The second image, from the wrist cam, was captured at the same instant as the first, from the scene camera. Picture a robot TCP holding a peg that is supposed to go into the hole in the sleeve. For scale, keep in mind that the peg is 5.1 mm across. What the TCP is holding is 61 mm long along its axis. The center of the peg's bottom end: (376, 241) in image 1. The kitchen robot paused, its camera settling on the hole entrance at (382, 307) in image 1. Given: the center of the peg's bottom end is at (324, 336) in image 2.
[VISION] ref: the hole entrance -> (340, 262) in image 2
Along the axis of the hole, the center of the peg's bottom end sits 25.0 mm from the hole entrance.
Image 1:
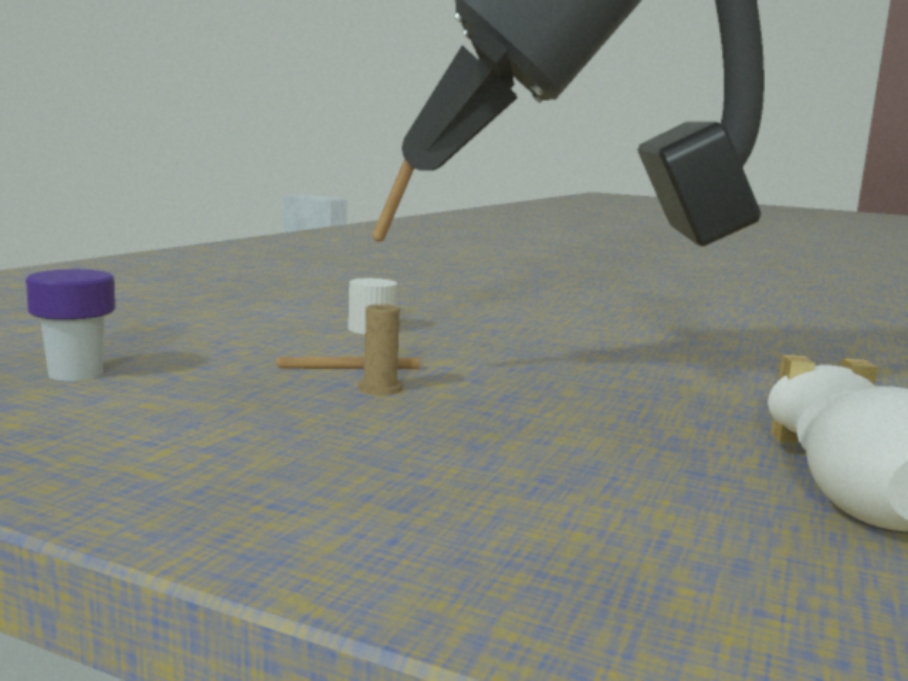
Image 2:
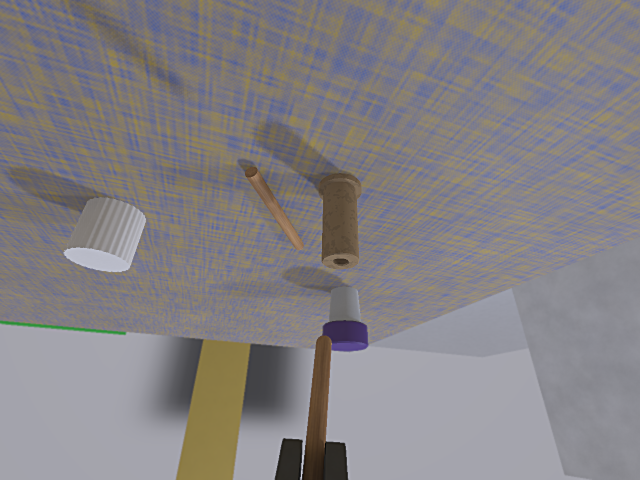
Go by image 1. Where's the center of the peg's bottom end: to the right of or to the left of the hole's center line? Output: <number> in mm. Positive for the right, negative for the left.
-3.3
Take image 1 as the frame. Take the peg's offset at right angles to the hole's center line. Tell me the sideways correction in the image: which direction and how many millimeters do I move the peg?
Right, 3.3 mm
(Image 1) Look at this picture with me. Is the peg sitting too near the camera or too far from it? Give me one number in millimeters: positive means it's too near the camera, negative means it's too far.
-5.7 mm
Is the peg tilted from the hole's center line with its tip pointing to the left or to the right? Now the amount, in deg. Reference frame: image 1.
Left, 21 degrees
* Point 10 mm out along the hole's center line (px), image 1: (383, 282)
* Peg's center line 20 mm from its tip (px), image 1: (396, 193)
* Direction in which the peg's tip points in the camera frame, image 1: [-0.41, 0.90, 0.18]
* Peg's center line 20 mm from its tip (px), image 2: (319, 399)
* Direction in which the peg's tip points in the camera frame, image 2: [0.08, -0.64, 0.76]
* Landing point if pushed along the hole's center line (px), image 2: (325, 266)
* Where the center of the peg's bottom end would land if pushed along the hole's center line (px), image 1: (374, 304)
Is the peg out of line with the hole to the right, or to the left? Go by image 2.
left
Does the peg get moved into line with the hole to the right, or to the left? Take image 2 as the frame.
right
